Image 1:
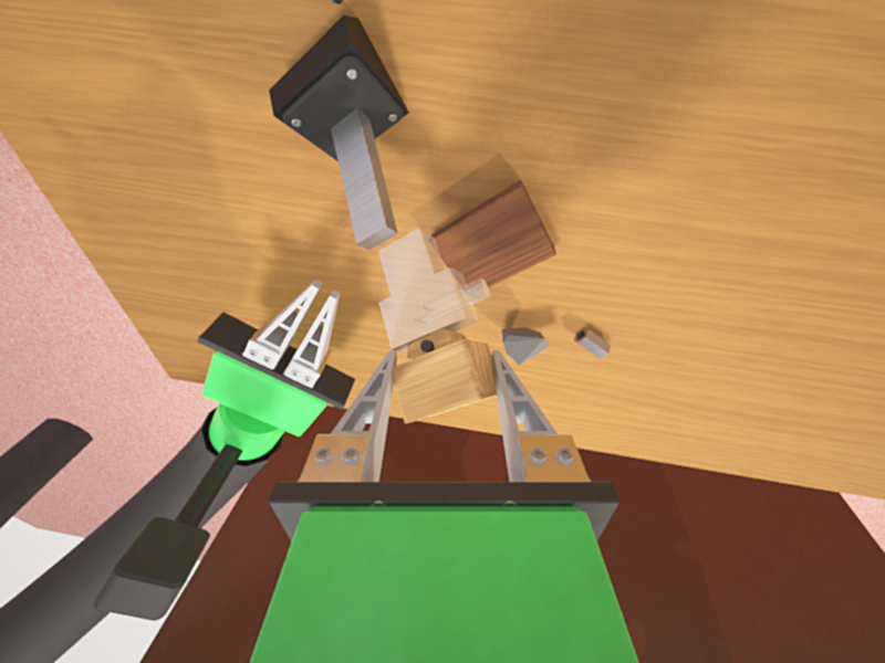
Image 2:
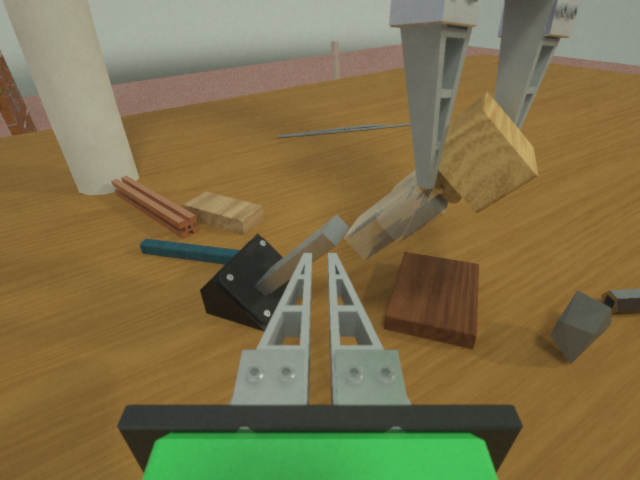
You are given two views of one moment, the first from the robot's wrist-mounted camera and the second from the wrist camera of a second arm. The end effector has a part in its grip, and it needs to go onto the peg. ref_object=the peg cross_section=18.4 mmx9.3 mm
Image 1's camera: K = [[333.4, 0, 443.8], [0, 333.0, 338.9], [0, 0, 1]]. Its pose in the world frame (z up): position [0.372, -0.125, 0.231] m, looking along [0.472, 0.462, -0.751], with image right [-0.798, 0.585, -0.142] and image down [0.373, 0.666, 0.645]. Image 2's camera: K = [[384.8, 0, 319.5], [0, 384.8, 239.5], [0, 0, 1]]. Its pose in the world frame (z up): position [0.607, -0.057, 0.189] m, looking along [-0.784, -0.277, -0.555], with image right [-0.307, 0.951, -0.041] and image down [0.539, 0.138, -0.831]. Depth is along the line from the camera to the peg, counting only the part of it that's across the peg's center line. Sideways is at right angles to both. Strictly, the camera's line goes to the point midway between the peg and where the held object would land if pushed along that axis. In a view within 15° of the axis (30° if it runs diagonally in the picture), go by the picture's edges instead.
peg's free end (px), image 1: (377, 239)
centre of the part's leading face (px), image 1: (406, 244)
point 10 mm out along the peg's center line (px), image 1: (381, 258)
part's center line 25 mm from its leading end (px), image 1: (420, 290)
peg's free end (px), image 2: (336, 229)
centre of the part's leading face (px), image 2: (361, 237)
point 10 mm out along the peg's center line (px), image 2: (349, 219)
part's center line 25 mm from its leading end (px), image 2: (398, 211)
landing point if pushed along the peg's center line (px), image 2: (358, 239)
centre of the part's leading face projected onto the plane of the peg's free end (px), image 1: (405, 240)

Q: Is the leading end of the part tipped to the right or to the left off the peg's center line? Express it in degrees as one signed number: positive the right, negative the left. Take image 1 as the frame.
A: -3

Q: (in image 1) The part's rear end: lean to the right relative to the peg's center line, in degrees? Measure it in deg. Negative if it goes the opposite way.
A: 3

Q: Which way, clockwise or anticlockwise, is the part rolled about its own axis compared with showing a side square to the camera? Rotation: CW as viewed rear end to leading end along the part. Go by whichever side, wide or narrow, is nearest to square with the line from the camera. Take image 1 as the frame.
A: anticlockwise

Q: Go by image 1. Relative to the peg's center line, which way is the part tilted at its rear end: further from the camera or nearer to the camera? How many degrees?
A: 1° nearer

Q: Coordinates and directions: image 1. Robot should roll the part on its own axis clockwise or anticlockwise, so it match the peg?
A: anticlockwise

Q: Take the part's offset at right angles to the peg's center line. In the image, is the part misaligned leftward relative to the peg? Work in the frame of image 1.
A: No

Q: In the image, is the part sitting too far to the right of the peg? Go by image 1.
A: Yes

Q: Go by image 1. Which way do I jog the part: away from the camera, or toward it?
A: toward

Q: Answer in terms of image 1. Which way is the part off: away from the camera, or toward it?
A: away

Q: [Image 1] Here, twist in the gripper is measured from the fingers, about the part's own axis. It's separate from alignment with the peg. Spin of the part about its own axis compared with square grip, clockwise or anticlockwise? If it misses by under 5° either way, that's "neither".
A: anticlockwise
